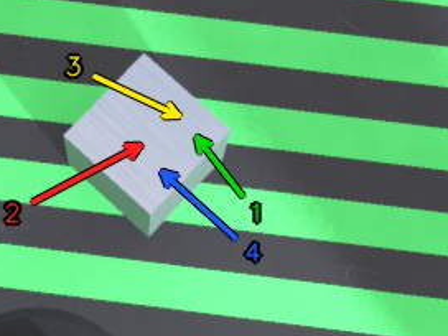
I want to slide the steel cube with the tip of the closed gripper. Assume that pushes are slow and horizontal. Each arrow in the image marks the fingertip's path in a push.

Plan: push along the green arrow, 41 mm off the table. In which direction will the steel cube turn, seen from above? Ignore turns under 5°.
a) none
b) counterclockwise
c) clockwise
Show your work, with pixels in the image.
The push goes from (242, 195) to (197, 137).
In the image, it goes mostly up.
The center of mass is at (146, 147). Projected to the push's height, it's at (146, 140).
The push's line passes right of the center of mass.
Pushing up, right of the center of mass, turns it counterclockwise.
Answer: b
